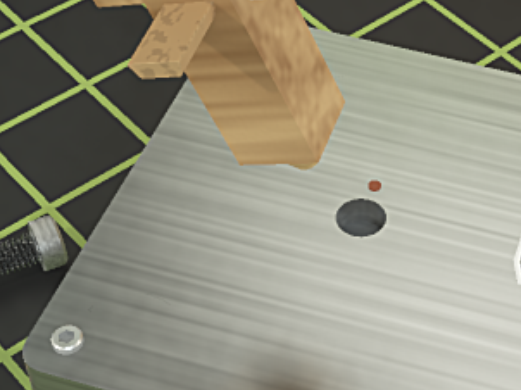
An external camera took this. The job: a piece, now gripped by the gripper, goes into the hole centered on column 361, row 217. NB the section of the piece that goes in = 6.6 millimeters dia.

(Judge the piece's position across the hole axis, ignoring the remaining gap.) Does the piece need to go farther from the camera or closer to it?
Farther from the camera, by 11.2 mm.
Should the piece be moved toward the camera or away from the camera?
away from the camera
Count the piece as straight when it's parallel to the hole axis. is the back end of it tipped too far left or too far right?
left
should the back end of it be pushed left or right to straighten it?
right
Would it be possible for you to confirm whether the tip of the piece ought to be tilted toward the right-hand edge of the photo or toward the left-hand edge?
It ought to be tilted toward the left-hand edge.
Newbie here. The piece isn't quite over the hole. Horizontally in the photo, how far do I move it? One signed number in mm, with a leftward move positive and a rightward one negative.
-7.3 mm
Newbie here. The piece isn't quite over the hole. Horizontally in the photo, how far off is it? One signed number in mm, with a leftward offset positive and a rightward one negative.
+7.3 mm
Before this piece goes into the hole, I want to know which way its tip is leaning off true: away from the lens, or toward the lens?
Toward the lens
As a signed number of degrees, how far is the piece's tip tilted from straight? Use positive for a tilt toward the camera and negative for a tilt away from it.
+4°
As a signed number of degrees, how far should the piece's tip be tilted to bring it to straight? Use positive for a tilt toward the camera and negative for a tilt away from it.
-4°
